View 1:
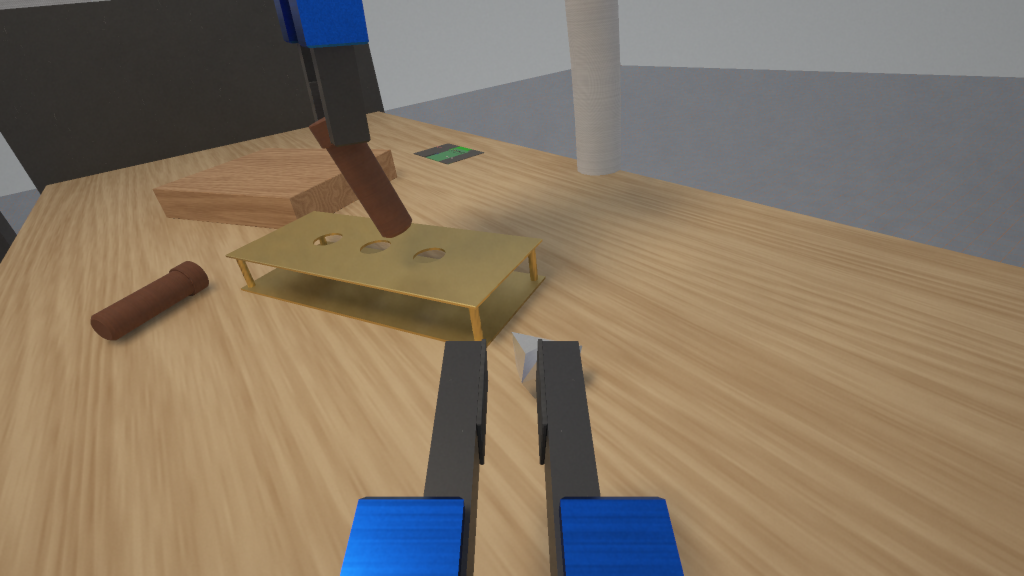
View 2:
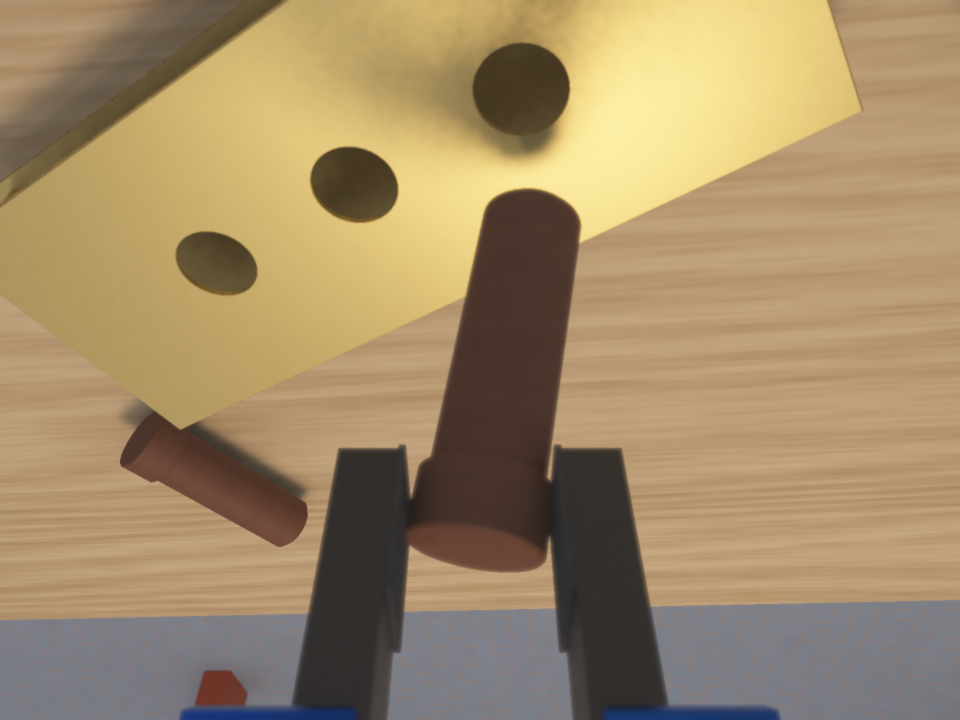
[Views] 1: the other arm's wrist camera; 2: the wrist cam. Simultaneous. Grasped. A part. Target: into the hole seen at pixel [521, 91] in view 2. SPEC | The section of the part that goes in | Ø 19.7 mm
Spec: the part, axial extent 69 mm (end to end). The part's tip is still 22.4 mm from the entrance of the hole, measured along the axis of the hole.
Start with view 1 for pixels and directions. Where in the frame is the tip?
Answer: (398, 230)
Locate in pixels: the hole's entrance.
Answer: (429, 255)
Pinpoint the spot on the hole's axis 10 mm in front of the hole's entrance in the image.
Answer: (425, 240)
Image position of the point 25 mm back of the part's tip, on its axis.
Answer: (375, 192)
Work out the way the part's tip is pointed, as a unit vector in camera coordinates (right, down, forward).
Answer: [0.40, 0.78, 0.48]
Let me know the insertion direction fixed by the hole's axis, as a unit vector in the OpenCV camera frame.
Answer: [0.11, 0.85, 0.51]
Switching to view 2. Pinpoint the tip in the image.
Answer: (533, 215)
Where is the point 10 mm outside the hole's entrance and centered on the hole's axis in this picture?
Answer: (521, 114)
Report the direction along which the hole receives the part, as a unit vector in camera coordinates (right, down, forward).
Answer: [0.03, -0.70, 0.71]
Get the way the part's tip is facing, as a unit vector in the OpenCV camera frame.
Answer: [0.17, -0.86, 0.49]
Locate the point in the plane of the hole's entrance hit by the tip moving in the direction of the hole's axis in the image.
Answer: (531, 156)
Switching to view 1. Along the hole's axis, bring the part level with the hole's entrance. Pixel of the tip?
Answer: (407, 264)
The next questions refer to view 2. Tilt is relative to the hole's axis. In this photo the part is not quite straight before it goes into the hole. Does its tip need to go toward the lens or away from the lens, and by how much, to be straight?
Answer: Away from the lens, 15°
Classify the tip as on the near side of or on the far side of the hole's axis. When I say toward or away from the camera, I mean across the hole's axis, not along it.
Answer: Far side
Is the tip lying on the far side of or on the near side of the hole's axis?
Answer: Far side
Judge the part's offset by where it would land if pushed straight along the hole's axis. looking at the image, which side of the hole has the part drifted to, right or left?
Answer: right
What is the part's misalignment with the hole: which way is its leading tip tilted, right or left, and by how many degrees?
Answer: Right, 9 degrees
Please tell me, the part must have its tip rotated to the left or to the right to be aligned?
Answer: To the left.
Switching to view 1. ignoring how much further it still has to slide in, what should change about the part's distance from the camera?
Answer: make it farther
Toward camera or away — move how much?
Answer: 6.7 mm away from the camera.
